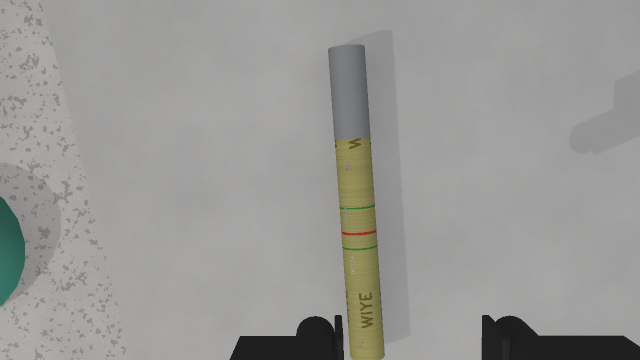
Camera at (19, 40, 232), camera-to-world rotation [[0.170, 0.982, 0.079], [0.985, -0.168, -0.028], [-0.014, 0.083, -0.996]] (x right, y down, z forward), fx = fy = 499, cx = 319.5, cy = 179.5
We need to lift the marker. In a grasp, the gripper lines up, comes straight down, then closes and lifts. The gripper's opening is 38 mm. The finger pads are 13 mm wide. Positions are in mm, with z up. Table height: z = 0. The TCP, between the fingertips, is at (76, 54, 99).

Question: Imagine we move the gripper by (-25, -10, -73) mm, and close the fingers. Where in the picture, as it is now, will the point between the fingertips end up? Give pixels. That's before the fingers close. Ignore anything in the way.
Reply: (347, 213)

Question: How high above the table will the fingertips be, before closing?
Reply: 27 mm

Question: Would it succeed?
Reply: No.
